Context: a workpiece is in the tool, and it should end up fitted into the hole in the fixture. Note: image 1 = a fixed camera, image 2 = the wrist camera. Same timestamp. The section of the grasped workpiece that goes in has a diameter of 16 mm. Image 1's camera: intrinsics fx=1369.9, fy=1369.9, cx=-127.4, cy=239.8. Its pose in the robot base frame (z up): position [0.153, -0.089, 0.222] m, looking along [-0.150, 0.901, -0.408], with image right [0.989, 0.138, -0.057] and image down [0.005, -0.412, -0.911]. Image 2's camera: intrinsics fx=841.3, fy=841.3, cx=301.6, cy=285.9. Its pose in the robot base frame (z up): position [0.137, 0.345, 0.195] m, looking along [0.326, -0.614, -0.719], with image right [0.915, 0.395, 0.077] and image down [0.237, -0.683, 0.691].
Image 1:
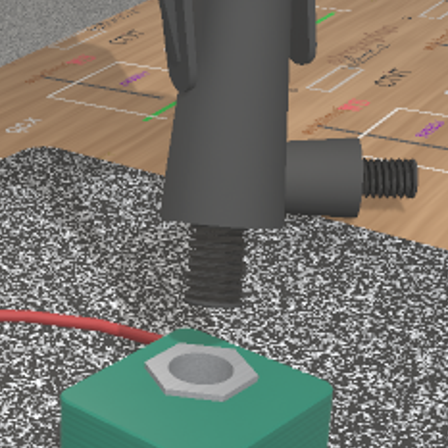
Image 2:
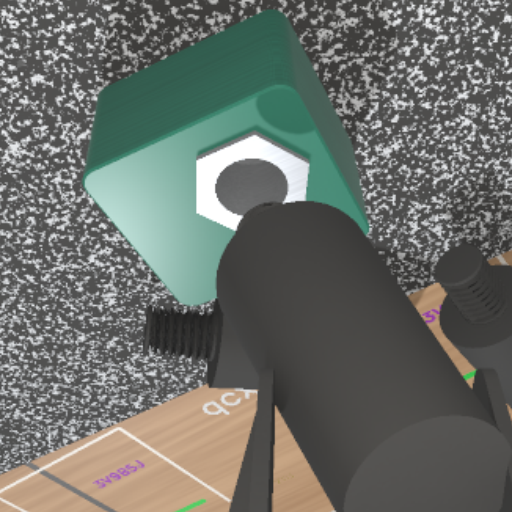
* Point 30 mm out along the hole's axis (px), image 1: [205, 266]
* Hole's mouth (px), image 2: [251, 188]
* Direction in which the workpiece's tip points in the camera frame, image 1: [-0.07, 0.99, 0.09]
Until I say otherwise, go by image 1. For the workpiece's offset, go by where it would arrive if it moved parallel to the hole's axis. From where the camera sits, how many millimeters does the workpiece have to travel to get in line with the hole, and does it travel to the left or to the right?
2.3 mm, to the left
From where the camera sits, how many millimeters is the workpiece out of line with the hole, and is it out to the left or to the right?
2.3 mm, to the right
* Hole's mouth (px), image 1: [200, 368]
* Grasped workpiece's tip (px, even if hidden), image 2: [269, 234]
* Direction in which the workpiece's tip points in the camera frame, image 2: [-0.28, -0.44, 0.86]
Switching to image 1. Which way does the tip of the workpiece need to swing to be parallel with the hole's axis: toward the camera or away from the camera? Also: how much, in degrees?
Away, 20 deg
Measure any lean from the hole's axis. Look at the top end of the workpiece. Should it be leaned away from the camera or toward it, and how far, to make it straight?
Toward the camera, 20 degrees
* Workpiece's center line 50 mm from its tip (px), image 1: [230, 112]
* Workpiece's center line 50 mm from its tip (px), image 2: [342, 351]
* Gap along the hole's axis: 18.0 mm
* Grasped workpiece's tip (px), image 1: [212, 304]
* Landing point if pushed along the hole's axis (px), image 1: [209, 364]
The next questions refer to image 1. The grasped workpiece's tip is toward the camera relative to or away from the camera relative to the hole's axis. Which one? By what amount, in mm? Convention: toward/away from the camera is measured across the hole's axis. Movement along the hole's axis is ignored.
Away, 2.4 mm
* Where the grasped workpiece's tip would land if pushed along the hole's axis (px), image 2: [265, 184]
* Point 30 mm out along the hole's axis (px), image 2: [256, 276]
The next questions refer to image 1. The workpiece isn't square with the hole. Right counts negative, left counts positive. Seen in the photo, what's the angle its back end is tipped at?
-2°
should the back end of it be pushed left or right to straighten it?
left
